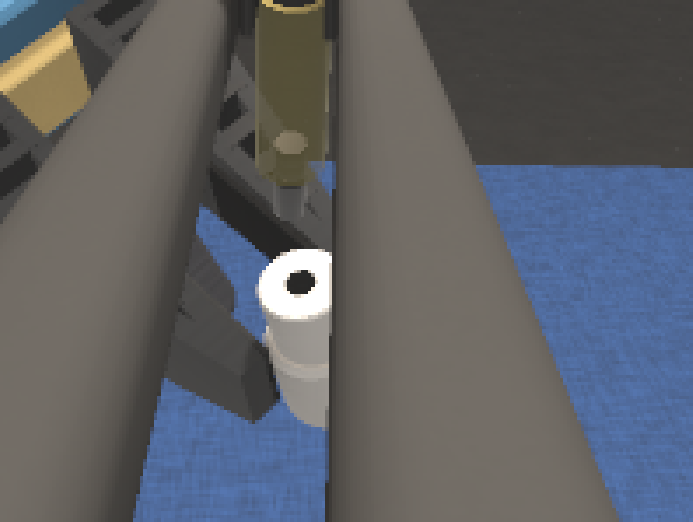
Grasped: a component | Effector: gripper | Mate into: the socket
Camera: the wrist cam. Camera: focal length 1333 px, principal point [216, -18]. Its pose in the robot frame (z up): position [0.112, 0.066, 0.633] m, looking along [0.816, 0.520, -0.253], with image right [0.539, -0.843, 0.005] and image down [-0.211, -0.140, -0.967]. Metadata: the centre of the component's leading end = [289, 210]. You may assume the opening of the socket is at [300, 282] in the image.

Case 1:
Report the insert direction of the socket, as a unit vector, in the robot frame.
[0.47, 0.00, -0.88]

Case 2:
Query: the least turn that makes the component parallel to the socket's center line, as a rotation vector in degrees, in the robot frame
[-10, -6, -5]

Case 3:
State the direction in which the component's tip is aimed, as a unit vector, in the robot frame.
[0.36, 0.20, -0.91]

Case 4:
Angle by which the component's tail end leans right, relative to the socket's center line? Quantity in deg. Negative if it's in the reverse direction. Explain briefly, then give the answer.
Tip at [289, 210]
30 mm back along its center line: [293, 31]
If it were straight, that would be at [232, 36]
The difference has a component of 58.6 px right
At about 8.88 px/mm, that's 58.6 / 8.88 = 6.6 mm
Its tail end leans asin(6.6 / 30) = 13° that way, so its tip points left
Answer: 13

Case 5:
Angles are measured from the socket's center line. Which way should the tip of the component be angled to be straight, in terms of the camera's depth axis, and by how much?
Toward the camera, 3°

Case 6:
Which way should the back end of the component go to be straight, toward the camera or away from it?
Away from the camera, by 3°.

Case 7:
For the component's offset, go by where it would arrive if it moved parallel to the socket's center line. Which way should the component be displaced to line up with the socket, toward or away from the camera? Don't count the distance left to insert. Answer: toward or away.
away
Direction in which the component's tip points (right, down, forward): [0.02, 0.77, 0.63]
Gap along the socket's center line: 15.3 mm
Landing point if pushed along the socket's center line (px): [314, 285]
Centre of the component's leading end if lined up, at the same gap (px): [275, 208]
